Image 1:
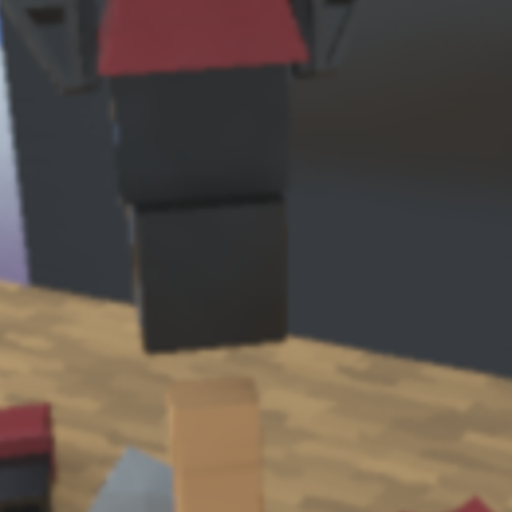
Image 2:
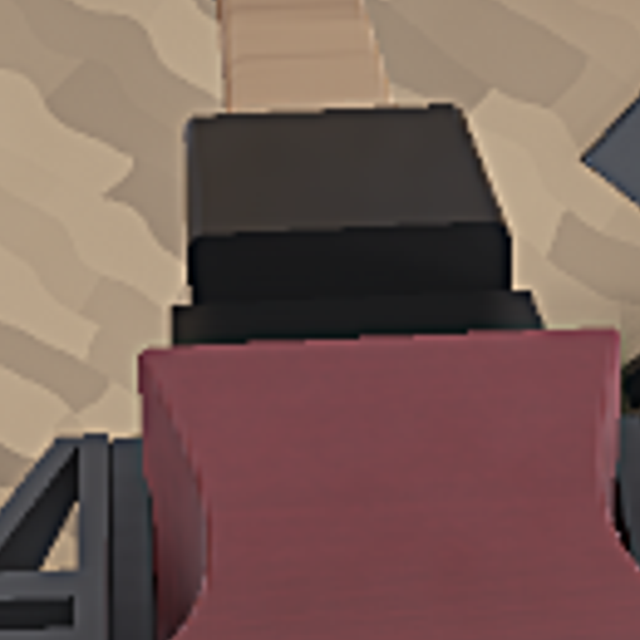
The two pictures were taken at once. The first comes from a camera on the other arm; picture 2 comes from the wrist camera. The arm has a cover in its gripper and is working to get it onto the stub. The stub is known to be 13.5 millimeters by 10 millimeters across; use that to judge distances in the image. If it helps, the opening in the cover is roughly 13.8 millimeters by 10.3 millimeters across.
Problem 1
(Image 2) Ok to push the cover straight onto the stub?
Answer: Yes. It's lined up and straight, so push it straight on.
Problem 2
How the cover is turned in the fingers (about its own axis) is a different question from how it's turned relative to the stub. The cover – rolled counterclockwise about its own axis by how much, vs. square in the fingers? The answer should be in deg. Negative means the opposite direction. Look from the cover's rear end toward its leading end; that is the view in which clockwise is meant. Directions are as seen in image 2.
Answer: 0
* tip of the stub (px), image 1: (212, 392)
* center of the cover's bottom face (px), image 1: (209, 326)
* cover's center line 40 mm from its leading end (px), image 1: (196, 52)
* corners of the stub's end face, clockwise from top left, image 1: (166, 382), (251, 374), (262, 402), (171, 411)
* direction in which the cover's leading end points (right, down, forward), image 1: [0.05, 0.91, 0.42]
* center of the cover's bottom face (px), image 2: (325, 214)
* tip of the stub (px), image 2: (315, 158)
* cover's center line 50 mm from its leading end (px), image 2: (401, 615)
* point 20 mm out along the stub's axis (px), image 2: (335, 268)
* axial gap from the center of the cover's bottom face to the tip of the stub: 10.9 mm
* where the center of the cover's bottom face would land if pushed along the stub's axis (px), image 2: (315, 158)
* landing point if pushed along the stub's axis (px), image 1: (212, 392)
